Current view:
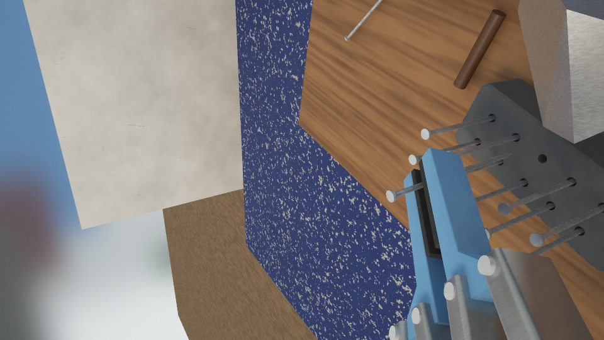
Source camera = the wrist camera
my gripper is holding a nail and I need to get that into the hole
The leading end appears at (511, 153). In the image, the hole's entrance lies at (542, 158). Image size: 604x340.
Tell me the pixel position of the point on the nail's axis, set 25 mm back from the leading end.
(464, 170)
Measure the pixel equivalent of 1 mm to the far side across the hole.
2.5
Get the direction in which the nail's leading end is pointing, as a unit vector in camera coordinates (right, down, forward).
[0.88, -0.26, 0.39]
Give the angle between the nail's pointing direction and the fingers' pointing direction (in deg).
61 deg
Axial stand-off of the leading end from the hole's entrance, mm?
7.8 mm
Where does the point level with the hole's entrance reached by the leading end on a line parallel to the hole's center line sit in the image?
(524, 149)
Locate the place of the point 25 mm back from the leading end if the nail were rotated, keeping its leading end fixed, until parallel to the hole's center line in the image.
(467, 167)
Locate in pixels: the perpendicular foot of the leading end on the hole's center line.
(529, 162)
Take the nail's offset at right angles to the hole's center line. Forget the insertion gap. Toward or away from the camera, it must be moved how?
Toward the camera
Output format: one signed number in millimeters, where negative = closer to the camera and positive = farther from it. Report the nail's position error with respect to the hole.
5.6
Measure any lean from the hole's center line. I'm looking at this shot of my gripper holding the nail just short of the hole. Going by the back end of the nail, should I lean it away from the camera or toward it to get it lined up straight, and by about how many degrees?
Toward the camera, 5°
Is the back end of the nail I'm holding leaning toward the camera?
No.
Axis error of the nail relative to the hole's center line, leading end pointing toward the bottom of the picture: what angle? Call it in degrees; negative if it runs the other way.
-1
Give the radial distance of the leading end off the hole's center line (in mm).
7.9 mm
